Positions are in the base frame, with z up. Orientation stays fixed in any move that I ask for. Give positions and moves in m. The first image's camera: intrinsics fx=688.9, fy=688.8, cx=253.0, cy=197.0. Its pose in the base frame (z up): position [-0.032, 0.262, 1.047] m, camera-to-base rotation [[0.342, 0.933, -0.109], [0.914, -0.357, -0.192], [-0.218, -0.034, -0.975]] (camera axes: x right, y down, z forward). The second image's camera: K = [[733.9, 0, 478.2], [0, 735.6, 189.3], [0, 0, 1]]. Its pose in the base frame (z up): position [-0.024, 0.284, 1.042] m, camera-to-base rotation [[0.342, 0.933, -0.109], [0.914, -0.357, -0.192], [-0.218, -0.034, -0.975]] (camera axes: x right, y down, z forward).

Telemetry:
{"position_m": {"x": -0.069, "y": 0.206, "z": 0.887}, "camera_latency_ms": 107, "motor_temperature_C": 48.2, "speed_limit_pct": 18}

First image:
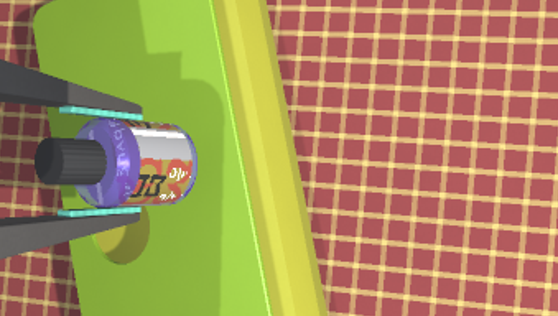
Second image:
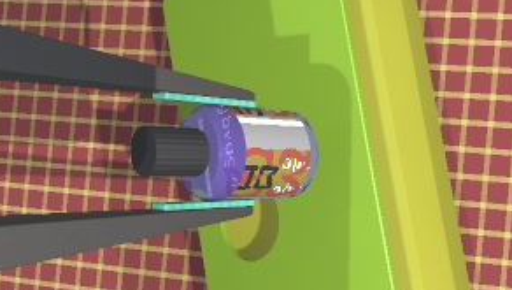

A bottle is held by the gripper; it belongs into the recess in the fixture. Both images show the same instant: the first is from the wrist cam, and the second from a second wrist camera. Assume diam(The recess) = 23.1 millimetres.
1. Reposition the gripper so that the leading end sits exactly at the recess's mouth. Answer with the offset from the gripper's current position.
{"x": 0.007, "y": -0.028, "z": -0.019}
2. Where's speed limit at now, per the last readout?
18%
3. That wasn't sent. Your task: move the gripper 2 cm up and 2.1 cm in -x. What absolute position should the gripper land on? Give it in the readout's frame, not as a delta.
{"x": -0.090, "y": 0.206, "z": 0.907}
